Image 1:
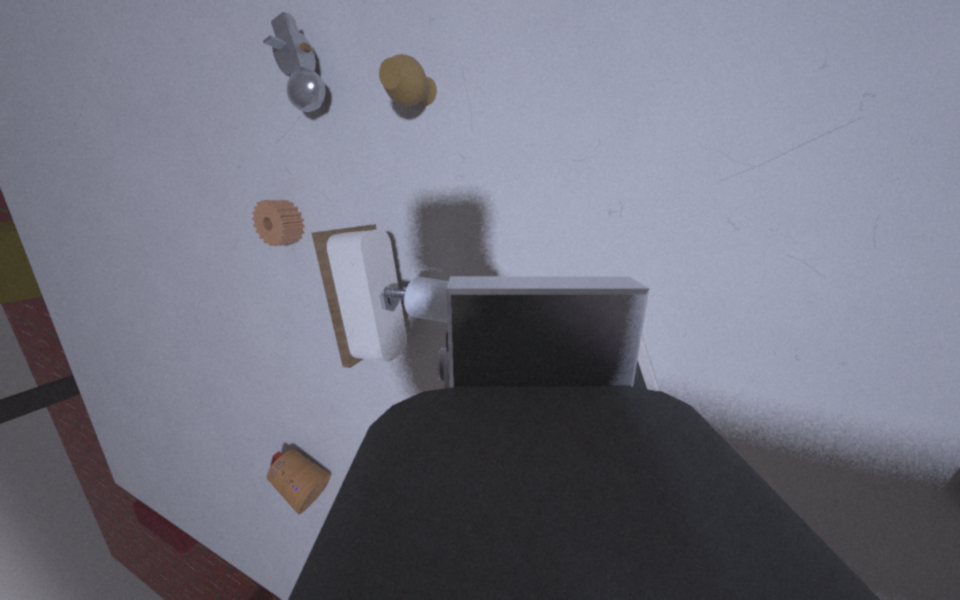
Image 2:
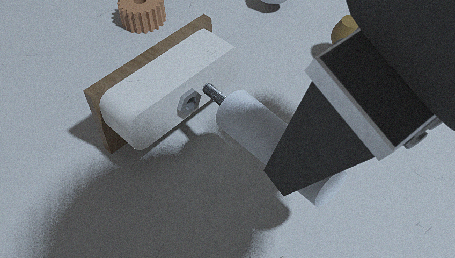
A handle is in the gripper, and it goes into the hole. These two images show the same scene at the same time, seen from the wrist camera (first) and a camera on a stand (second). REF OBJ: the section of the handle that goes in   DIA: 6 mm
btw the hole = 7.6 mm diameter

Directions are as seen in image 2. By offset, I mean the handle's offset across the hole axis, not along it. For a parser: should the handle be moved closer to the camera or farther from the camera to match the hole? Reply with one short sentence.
It should be moved farther from the camera.
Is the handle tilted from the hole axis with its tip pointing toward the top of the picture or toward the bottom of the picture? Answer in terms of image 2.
up
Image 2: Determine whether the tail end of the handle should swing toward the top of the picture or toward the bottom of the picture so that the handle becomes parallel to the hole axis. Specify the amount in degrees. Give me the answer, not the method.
up, 4°
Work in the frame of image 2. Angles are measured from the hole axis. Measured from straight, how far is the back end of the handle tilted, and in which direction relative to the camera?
6°, toward the camera
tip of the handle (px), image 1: [386, 291]
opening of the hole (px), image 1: [391, 299]
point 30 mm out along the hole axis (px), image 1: [435, 300]
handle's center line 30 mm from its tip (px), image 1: [431, 299]
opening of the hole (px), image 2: [191, 103]
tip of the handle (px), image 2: [206, 87]
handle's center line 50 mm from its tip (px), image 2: [273, 142]
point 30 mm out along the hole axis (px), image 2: [232, 133]
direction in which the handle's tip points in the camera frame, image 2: [-0.64, -0.55, 0.54]
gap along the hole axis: 5 mm
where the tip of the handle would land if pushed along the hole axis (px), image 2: [199, 82]
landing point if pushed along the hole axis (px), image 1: [378, 291]
